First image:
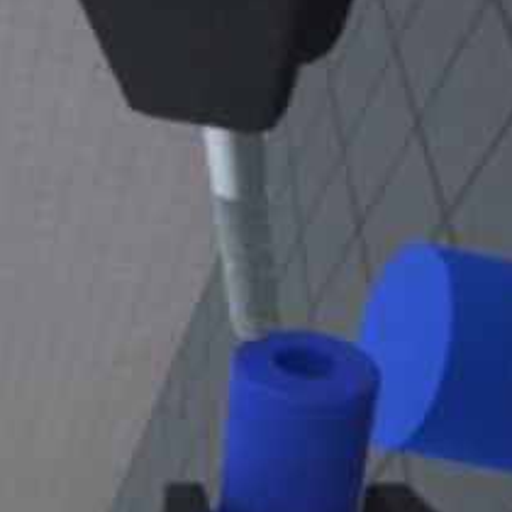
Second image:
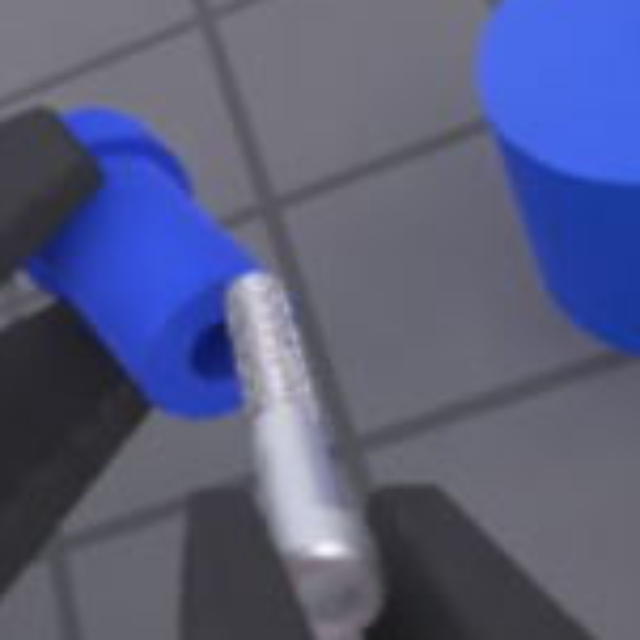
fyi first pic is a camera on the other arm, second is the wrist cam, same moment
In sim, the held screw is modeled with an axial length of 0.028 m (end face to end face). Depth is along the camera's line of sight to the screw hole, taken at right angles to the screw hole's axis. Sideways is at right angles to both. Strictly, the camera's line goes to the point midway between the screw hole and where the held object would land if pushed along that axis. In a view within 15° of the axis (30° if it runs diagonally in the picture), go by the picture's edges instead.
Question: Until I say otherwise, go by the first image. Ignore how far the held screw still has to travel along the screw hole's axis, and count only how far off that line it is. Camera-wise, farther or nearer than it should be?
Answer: Farther

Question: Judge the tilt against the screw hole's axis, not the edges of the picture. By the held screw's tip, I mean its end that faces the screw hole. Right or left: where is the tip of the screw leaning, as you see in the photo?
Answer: right

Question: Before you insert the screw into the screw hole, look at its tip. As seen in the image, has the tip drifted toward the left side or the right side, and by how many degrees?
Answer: The right side, 8 degrees

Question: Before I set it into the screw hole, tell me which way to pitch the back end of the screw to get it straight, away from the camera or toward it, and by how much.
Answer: Away from the camera by 21°

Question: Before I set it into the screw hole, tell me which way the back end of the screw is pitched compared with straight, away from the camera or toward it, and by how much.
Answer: Toward the camera by 21°

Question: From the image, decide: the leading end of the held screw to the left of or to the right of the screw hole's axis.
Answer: left
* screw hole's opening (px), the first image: (305, 361)
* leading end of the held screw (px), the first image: (256, 322)
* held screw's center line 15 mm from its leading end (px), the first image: (238, 178)
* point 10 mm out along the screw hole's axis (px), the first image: (320, 244)
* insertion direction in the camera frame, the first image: [0.00, 0.90, 0.43]
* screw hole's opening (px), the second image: (222, 350)
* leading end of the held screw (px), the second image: (255, 298)
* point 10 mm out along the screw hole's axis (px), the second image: (299, 436)
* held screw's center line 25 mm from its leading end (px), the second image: (313, 556)
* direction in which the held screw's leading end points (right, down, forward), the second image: [0.05, -0.43, 0.90]
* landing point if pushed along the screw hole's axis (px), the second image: (242, 286)
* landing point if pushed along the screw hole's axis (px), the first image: (255, 339)
